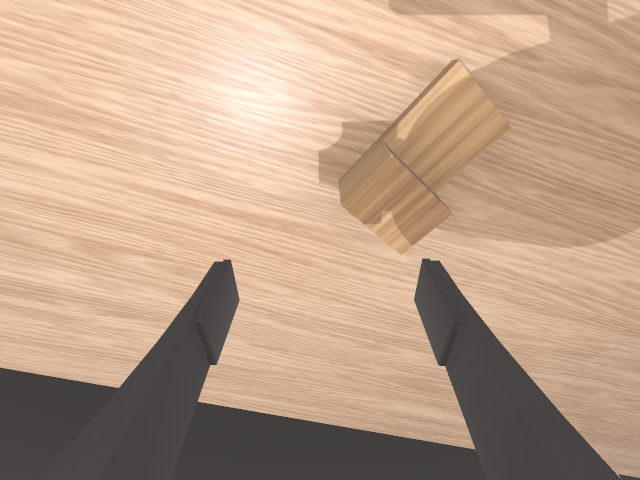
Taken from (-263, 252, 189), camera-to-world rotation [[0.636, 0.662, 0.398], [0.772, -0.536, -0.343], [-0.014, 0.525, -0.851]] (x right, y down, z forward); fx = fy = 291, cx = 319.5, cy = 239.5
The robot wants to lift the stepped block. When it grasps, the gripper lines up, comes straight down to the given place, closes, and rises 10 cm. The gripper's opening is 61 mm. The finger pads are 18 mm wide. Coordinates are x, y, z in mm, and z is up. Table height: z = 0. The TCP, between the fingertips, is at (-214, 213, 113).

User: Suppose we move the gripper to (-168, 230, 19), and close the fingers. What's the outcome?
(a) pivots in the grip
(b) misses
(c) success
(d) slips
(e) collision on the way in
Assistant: d

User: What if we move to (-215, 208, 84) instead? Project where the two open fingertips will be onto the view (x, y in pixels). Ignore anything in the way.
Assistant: (243, 241) and (386, 240)

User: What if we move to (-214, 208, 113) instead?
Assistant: (226, 286) and (405, 286)

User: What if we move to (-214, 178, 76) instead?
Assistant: (206, 266) and (331, 266)

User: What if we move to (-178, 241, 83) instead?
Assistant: (357, 256) and (496, 255)

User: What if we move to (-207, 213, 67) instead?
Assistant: (271, 227) and (398, 227)

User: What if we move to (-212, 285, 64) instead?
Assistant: (392, 116) and (548, 114)

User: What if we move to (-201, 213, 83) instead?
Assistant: (276, 255) and (414, 254)
